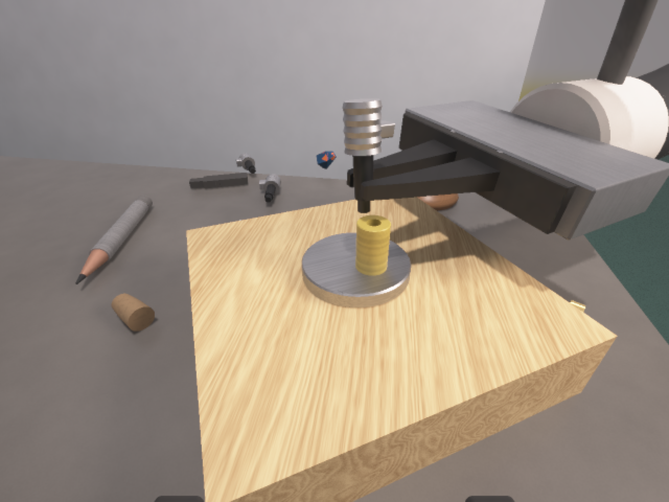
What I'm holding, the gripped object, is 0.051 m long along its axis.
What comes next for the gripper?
Tilt the gripped object's top 3.2 degrees right and 4.9 degrees toward the camera, pivoting on its tip. Shift the gripped object 5 mm right and 7 mm toward the camera. Then push it straight in.
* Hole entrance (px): (373, 222)
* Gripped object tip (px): (364, 211)
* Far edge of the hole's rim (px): (373, 219)
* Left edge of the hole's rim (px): (366, 222)
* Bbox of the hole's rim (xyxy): [366, 219, 381, 226]
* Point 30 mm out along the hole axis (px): (377, 162)
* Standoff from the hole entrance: 2 mm
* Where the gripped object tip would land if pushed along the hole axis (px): (363, 215)
